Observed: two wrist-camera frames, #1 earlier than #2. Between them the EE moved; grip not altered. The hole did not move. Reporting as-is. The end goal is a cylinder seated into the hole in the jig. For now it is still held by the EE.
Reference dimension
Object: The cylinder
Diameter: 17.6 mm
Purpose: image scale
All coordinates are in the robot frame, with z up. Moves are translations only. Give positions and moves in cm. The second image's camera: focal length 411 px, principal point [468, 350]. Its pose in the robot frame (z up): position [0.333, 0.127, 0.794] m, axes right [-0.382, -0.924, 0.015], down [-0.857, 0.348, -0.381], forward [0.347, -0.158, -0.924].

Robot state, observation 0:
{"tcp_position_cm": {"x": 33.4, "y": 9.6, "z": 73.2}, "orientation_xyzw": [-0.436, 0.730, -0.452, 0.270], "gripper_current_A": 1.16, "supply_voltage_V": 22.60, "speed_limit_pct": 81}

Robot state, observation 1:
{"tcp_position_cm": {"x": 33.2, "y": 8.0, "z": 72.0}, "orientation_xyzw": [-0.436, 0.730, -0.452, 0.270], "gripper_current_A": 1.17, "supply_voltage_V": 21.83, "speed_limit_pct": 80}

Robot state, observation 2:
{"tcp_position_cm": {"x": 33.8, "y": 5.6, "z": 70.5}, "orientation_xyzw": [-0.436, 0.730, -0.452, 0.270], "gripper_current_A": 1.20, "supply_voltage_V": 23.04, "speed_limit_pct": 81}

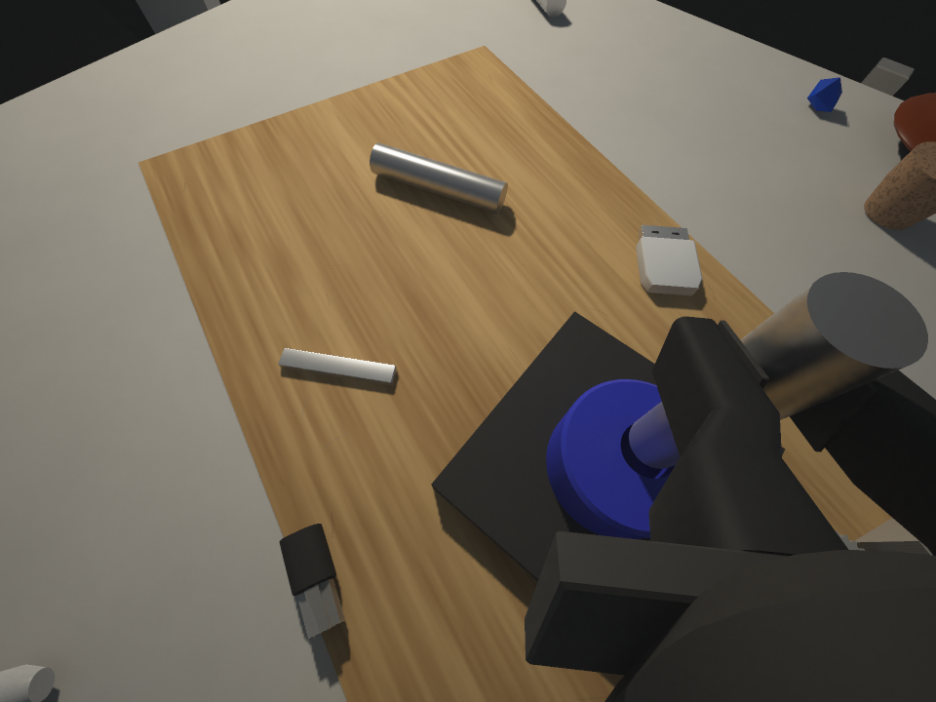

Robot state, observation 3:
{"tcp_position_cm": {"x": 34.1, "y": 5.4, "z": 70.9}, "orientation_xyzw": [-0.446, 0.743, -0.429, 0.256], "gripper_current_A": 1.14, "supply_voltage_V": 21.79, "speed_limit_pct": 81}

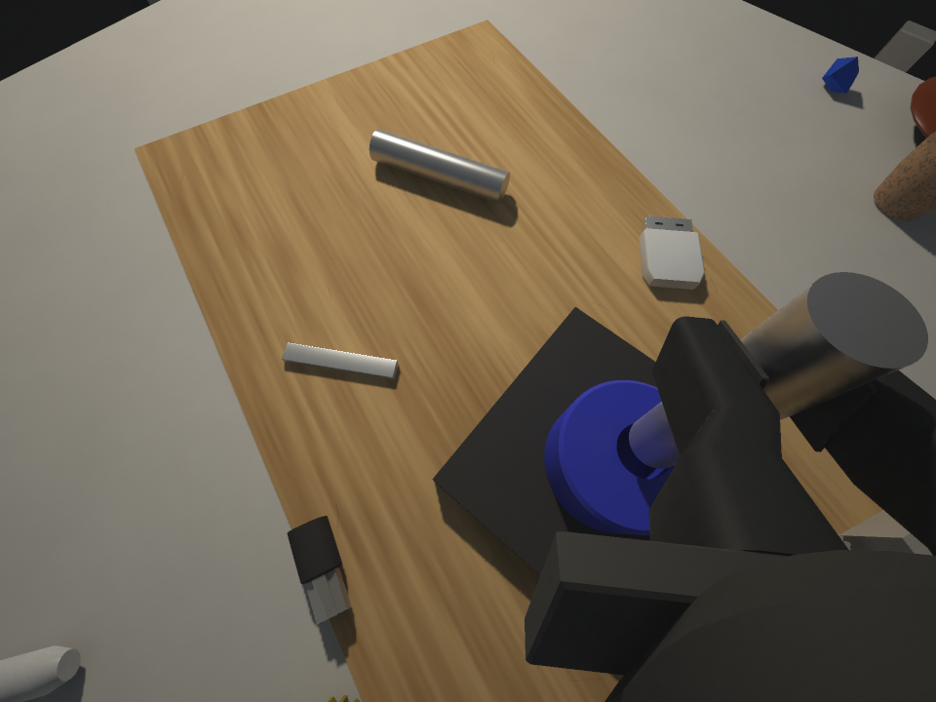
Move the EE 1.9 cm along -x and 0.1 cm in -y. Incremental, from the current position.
{"x": -1.9, "y": -0.1, "z": 0.0}
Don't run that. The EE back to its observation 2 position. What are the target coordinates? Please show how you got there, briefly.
Now at {"x": 34.1, "y": 5.4, "z": 70.9}
Move by {"x": -0.3, "y": 0.2, "z": -0.4}
x: 34.1 - 0.3 = 33.8
y: 5.4 + 0.2 = 5.6
z: 70.9 - 0.4 = 70.5
=> {"x": 33.8, "y": 5.6, "z": 70.5}
